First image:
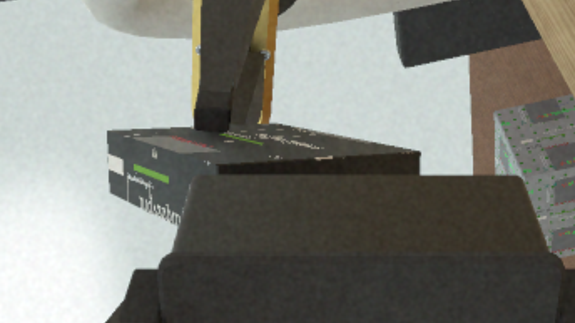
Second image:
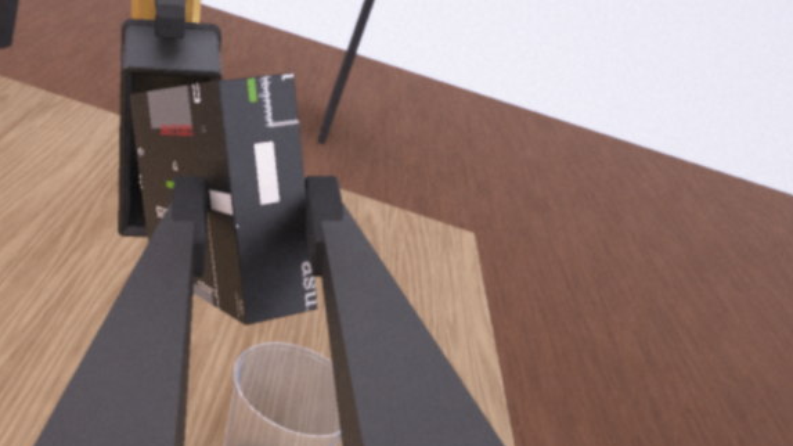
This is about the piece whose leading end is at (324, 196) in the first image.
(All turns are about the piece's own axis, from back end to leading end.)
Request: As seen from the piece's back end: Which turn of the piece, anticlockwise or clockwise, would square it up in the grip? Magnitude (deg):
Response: clockwise, 7°
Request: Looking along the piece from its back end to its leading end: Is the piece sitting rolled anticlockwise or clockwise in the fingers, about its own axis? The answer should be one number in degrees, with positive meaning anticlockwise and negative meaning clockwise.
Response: 7
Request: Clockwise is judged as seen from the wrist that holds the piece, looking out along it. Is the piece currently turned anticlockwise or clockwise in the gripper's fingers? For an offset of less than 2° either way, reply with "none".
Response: anticlockwise
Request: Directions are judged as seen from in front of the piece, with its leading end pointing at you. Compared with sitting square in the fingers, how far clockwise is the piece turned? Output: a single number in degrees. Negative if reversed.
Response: 7
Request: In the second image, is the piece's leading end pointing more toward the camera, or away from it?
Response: away
